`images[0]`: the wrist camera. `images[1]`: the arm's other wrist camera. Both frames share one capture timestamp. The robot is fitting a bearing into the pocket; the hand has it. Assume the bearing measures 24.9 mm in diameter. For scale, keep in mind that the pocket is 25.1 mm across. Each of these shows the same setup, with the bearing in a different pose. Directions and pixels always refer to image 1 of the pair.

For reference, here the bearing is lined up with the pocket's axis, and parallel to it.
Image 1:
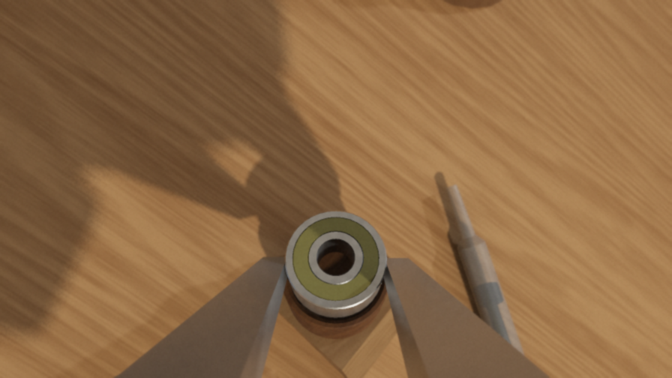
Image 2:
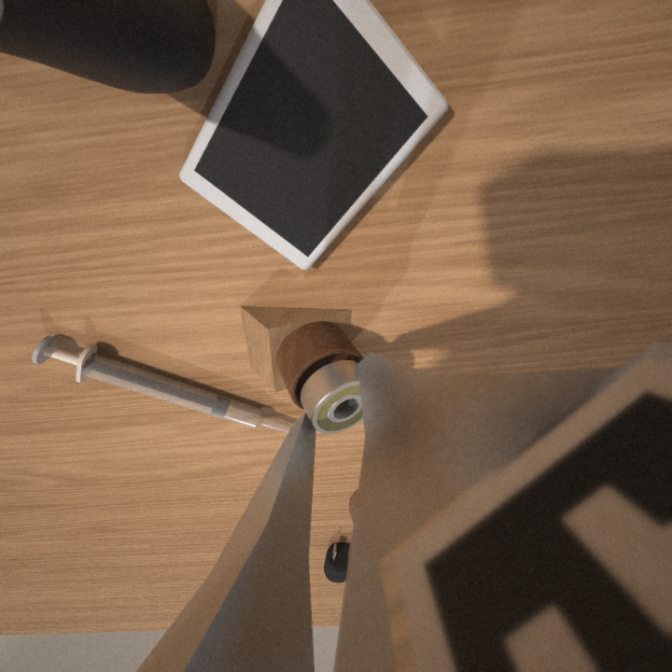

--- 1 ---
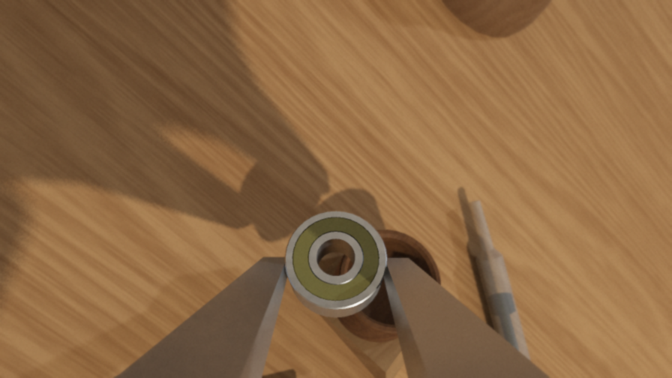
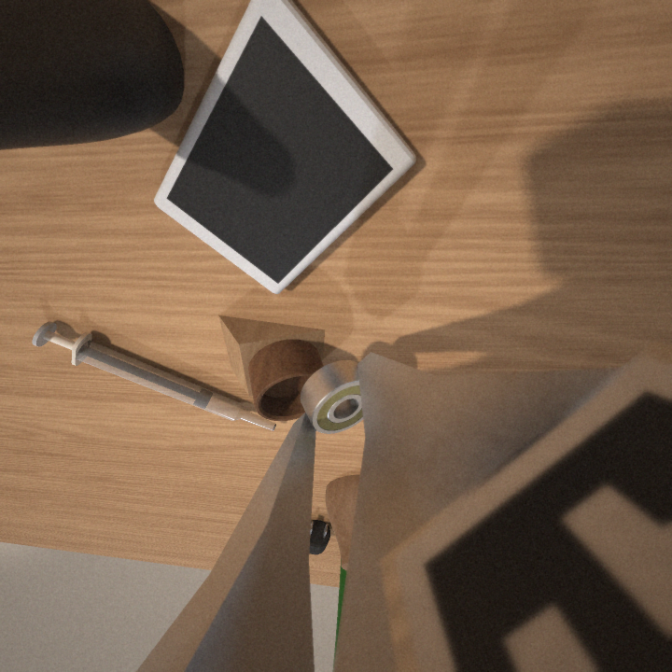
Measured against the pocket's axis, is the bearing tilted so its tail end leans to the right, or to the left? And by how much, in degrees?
9° left
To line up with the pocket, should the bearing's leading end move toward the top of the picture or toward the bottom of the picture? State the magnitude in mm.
0.0 mm
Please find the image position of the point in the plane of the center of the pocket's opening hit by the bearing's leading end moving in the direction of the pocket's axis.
(332, 275)
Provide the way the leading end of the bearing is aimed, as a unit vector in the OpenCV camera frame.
[0.00, 0.45, 0.89]

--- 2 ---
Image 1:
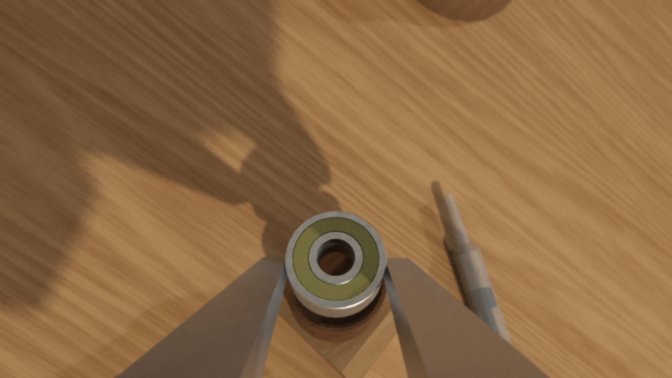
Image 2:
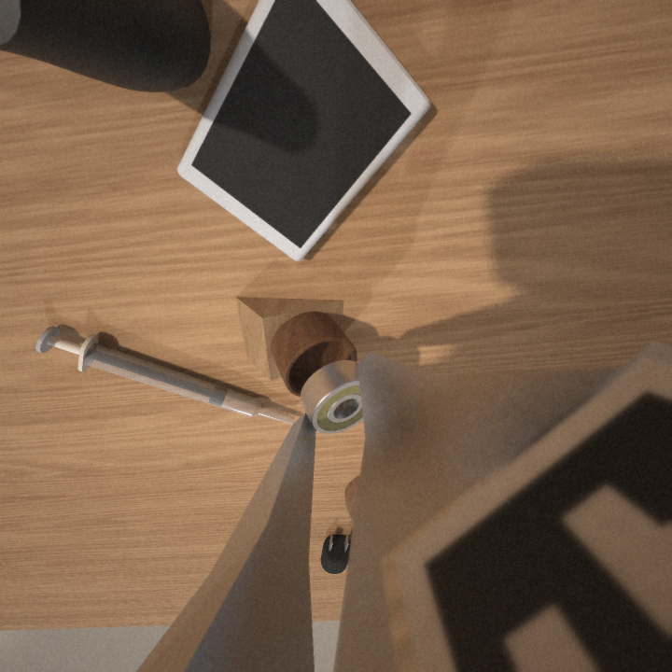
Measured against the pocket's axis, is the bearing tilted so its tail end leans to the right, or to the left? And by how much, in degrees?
0°
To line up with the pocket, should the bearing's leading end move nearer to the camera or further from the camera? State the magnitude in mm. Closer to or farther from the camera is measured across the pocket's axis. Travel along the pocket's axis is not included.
0.1 mm nearer
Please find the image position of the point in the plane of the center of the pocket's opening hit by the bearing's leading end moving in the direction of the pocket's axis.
(335, 278)
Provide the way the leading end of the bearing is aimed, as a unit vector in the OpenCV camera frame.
[0.00, 0.45, 0.89]

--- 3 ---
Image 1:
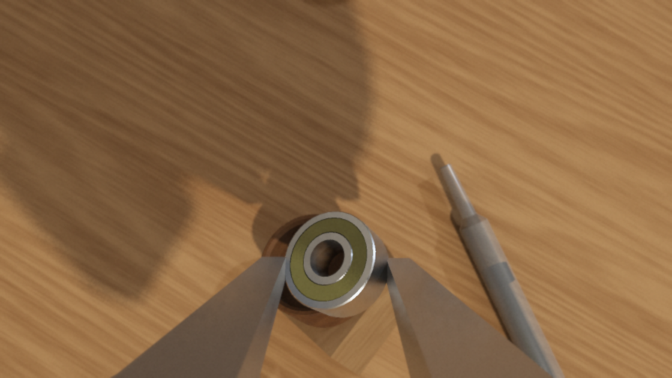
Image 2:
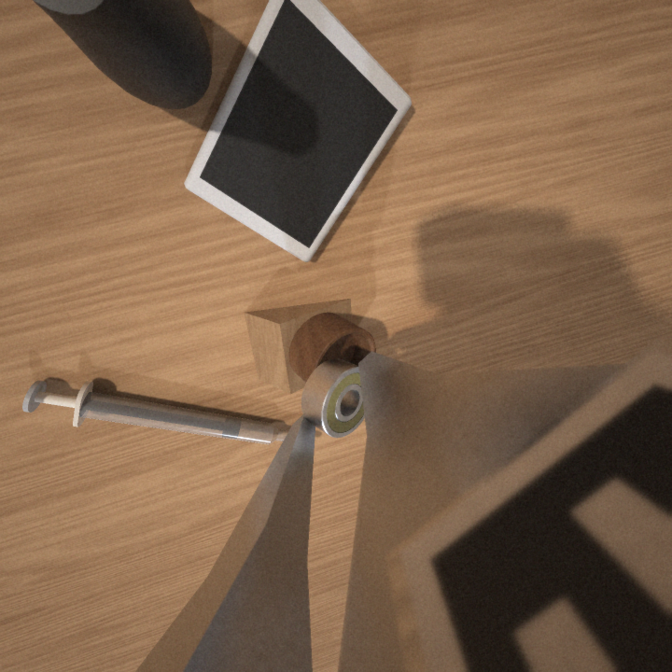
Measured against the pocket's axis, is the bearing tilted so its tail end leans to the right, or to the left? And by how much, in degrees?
10° left
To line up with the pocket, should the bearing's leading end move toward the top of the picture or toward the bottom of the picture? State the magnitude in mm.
3.8 mm up
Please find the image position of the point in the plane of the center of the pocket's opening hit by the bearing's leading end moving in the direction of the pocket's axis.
(347, 272)
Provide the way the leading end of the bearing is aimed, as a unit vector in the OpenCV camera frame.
[0.43, 0.41, 0.80]

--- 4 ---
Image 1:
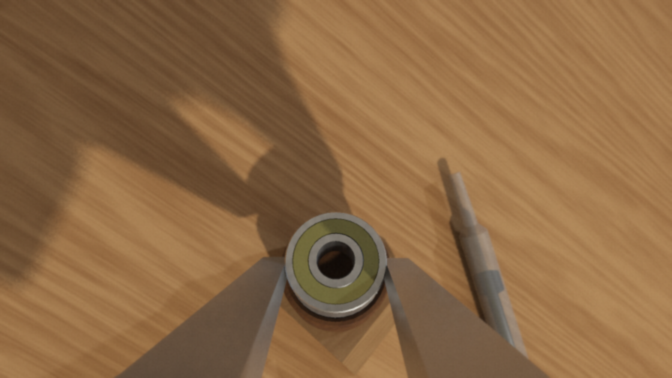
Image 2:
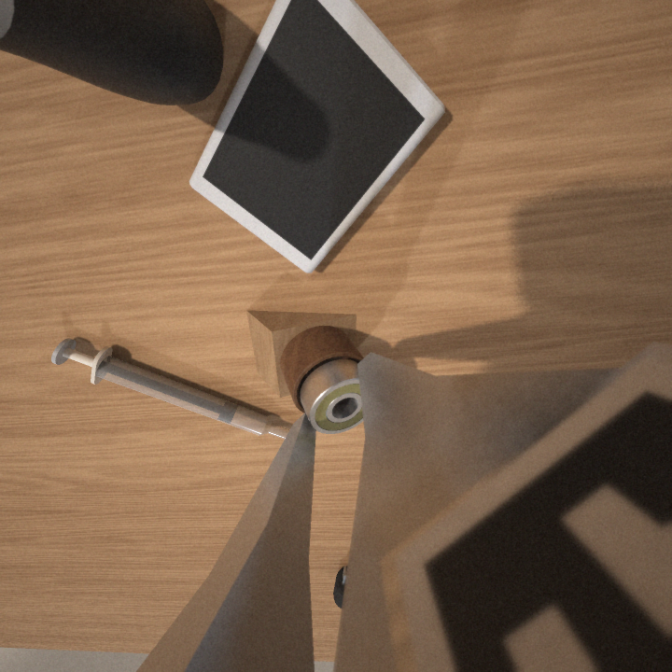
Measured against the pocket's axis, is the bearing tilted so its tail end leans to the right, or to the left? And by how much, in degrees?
0°
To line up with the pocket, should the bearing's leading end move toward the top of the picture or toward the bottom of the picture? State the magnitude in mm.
0.0 mm
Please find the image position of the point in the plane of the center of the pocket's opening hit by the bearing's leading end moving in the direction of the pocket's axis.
(335, 269)
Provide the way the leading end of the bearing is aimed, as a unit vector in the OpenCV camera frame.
[0.00, 0.38, 0.93]

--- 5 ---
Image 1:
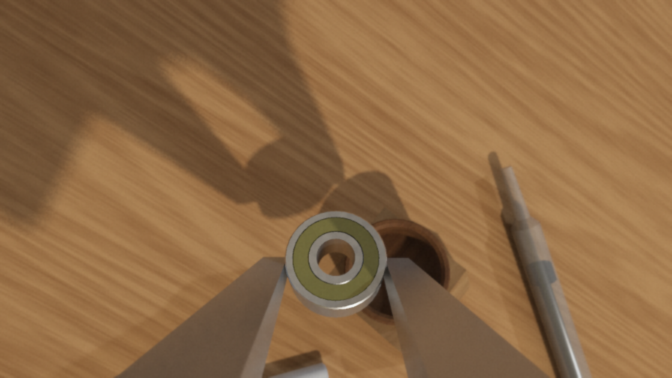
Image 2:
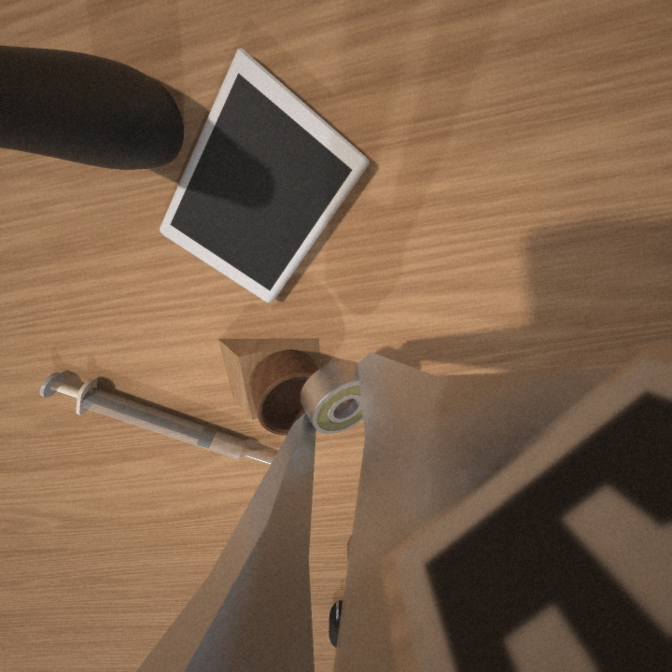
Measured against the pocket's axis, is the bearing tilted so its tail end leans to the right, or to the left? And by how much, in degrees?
4° right
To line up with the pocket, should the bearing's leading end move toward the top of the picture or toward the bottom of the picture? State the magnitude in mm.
0.8 mm up
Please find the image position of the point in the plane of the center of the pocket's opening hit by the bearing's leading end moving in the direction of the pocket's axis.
(338, 273)
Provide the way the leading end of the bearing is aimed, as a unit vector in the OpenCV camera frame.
[0.00, 0.45, 0.89]
